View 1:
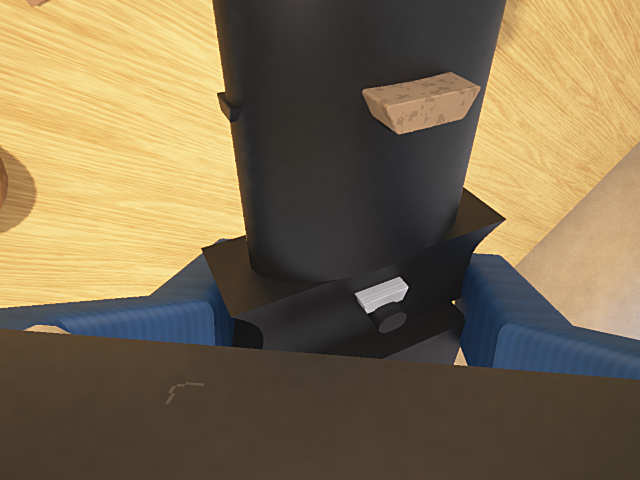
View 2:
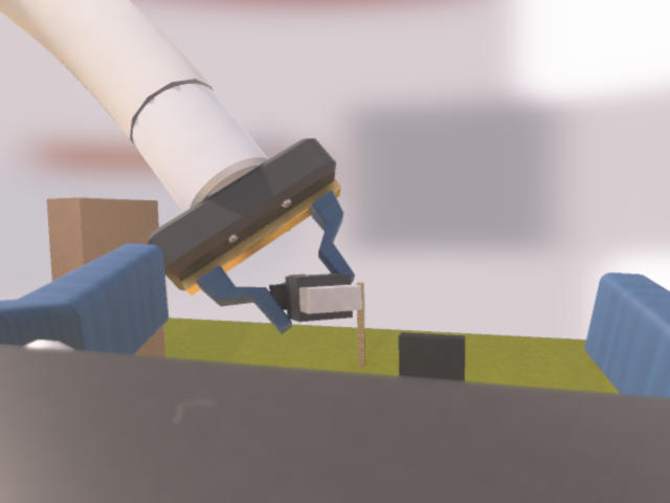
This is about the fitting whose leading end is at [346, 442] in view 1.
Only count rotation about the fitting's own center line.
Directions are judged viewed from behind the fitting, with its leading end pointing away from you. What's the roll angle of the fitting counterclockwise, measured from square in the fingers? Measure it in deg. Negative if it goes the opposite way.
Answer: 32
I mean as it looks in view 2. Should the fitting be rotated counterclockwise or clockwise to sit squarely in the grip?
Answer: Counterclockwise
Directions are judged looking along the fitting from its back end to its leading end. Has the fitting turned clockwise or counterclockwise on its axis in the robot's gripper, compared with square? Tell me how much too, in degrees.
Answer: Counterclockwise, 32°
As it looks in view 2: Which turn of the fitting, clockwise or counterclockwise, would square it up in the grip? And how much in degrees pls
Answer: Counterclockwise, 32°
